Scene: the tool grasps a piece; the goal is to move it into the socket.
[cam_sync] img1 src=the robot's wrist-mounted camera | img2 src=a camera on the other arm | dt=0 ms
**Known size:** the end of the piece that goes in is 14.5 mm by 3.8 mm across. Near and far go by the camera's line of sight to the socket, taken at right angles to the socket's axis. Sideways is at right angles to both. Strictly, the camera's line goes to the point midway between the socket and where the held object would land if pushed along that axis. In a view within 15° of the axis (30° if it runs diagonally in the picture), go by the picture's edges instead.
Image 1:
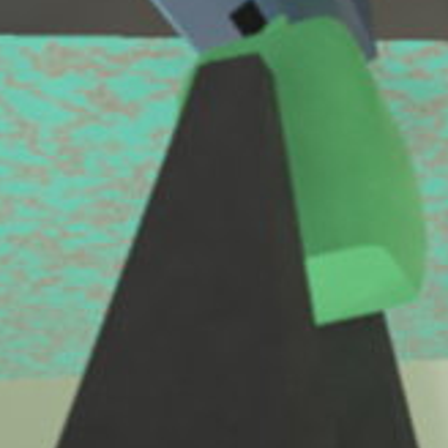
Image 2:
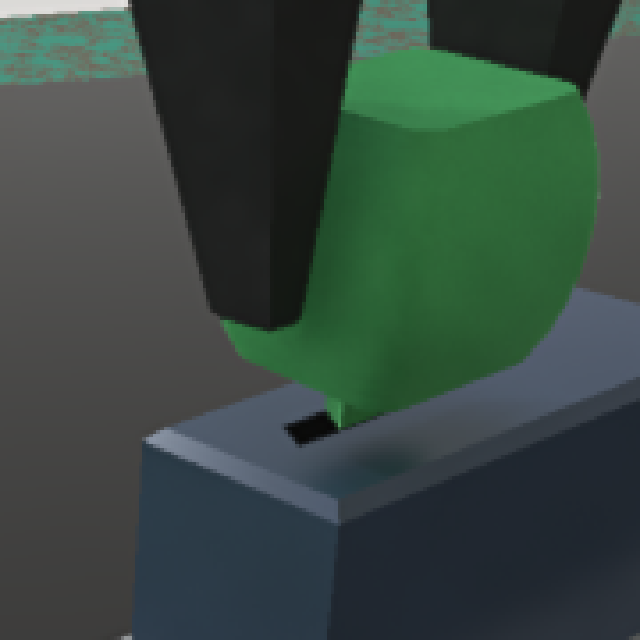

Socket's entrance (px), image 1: (256, 31)
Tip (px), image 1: (286, 43)
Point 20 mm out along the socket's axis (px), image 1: (262, 163)
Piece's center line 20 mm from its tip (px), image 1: (306, 178)
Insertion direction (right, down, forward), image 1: [-0.07, -0.82, 0.57]
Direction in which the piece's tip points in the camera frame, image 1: [-0.13, -0.81, 0.57]
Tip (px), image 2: (370, 405)
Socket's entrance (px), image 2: (331, 421)
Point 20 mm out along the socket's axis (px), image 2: (350, 240)
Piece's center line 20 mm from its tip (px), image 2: (401, 223)
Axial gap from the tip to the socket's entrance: 3.2 mm
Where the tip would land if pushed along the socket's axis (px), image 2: (367, 433)
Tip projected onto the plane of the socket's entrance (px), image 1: (285, 23)
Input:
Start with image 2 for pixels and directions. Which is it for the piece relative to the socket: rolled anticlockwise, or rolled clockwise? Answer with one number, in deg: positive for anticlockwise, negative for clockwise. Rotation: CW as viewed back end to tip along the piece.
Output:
0
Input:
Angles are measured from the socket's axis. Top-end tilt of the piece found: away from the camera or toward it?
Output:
The top end is tilted 3° toward the camera.
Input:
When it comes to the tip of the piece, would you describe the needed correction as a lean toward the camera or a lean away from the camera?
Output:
Toward
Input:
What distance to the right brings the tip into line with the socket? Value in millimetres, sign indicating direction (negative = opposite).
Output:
-3.6
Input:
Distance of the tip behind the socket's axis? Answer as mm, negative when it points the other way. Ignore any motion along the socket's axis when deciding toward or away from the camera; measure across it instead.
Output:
-2.4
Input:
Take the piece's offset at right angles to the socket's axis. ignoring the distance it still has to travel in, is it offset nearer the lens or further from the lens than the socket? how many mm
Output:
nearer the lens, 2.4 mm
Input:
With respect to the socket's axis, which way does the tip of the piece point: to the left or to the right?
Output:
Left
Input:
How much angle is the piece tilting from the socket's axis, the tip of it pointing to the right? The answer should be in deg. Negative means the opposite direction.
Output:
-3
